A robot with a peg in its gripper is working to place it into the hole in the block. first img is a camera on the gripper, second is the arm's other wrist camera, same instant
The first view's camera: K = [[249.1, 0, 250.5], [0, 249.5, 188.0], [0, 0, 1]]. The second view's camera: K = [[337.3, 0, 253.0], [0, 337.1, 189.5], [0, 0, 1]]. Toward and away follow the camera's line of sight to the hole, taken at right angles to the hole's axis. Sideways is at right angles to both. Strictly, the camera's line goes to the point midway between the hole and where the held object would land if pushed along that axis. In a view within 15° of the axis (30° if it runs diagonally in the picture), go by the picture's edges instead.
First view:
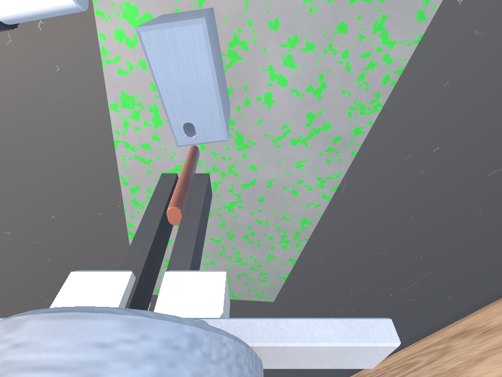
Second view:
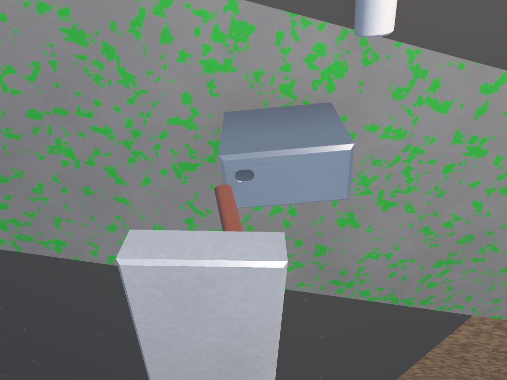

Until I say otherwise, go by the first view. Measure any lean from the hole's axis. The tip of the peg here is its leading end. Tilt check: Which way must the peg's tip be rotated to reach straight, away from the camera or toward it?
The tip must be rotated 12° toward the camera.
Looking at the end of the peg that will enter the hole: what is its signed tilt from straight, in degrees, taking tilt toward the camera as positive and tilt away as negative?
-12°
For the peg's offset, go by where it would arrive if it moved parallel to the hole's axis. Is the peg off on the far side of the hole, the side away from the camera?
Yes
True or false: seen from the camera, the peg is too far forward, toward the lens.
False
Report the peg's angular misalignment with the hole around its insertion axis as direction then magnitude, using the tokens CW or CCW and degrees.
CW 6
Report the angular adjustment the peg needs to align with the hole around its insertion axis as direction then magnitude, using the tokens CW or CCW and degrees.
CCW 6
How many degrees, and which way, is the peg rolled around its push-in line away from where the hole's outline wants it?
6° clockwise.
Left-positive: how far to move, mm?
6.0 mm
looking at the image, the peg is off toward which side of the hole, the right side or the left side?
the right side
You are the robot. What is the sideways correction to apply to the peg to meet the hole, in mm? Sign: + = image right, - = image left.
-6.0 mm
